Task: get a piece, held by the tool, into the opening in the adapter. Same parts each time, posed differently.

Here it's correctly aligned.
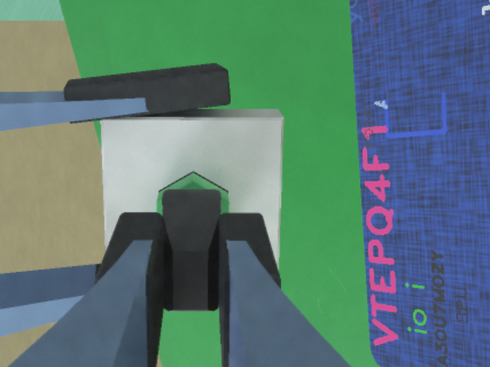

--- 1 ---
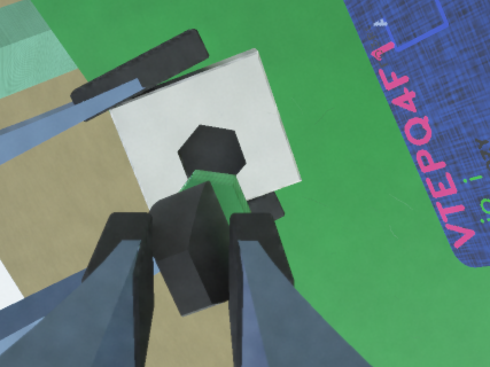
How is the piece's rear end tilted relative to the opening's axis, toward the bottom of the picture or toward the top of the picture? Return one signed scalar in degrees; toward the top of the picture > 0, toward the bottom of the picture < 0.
-2
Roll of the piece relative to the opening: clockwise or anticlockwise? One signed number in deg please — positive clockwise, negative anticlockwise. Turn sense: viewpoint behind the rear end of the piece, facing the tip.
-3
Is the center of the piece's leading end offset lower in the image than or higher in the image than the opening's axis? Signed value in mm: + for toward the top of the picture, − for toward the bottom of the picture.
-6
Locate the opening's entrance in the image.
[211, 157]
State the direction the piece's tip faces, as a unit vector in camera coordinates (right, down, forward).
[0.11, -0.36, 0.93]

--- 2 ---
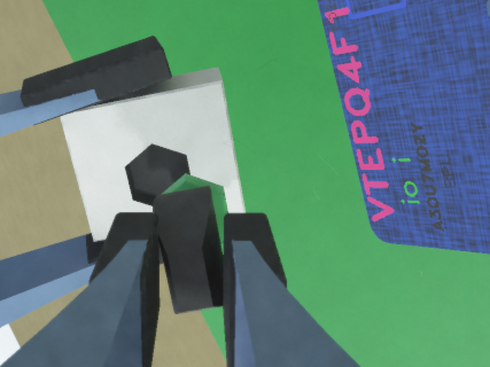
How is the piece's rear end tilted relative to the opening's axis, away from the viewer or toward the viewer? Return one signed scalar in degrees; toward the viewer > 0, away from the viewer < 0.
8
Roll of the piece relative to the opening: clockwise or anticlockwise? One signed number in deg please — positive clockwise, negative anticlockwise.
0
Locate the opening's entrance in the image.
[159, 177]
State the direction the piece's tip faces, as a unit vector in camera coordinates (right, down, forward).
[0.00, -0.32, 0.95]

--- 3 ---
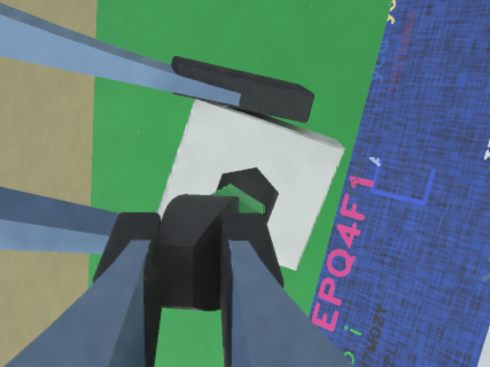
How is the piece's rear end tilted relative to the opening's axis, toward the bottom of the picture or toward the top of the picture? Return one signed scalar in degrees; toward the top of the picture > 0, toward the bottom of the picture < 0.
4
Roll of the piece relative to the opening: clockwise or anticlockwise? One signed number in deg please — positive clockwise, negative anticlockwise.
-19
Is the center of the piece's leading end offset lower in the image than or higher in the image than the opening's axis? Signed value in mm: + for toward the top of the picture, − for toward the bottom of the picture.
2
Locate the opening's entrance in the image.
[244, 199]
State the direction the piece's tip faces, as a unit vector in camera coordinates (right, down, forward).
[0.22, -0.25, 0.94]

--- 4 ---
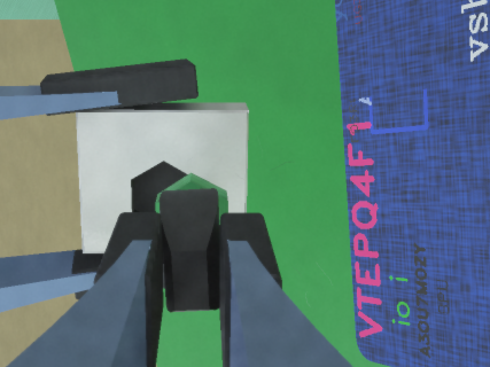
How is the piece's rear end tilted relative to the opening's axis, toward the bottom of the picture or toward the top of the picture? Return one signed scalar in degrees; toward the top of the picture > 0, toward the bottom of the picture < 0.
0
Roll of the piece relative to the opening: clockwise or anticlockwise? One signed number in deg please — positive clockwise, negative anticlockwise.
-3
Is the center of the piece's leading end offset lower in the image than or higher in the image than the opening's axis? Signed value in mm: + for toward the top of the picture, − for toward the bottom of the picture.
0
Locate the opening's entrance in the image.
[164, 198]
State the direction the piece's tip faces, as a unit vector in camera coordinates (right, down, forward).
[0.00, -0.32, 0.95]

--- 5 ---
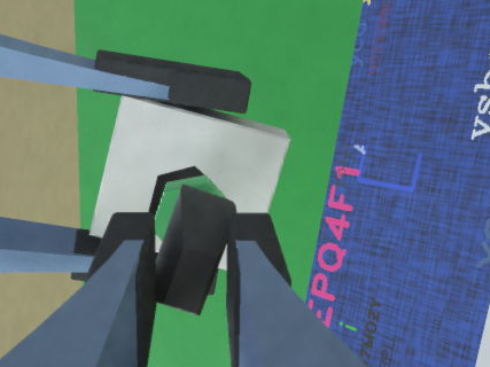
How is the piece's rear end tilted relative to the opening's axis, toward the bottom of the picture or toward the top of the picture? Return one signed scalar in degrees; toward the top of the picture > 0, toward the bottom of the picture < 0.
0
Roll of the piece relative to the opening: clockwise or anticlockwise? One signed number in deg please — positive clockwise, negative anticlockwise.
4
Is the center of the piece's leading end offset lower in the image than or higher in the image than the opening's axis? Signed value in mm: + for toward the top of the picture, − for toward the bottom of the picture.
0
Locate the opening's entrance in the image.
[185, 202]
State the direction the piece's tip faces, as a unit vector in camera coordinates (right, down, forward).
[0.00, -0.32, 0.95]

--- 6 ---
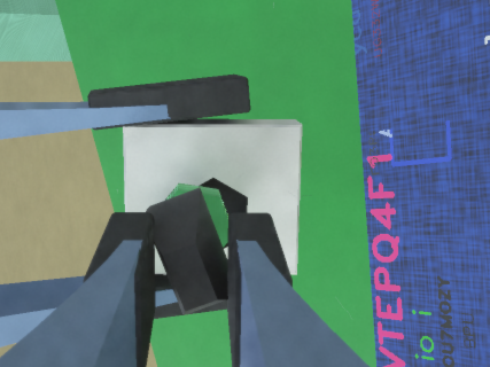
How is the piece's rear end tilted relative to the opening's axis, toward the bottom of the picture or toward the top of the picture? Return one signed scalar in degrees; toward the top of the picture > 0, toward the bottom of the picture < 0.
0
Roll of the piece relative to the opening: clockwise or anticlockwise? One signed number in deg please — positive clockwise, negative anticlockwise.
-21
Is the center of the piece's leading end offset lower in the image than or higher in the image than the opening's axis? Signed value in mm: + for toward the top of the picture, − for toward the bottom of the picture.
0
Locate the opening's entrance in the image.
[213, 216]
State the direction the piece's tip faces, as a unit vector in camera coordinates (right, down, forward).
[0.00, -0.27, 0.96]

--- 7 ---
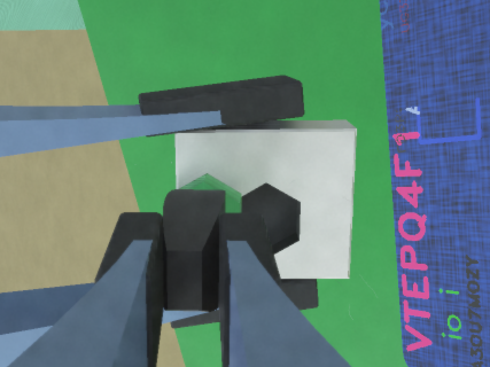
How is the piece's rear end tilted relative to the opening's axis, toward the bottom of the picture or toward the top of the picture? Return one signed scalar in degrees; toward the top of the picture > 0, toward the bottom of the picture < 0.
0
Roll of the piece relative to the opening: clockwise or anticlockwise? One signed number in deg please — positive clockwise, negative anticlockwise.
1
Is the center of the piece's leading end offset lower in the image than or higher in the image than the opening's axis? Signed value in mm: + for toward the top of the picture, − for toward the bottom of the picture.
3
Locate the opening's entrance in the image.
[265, 221]
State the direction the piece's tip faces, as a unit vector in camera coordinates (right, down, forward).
[0.08, -0.32, 0.94]
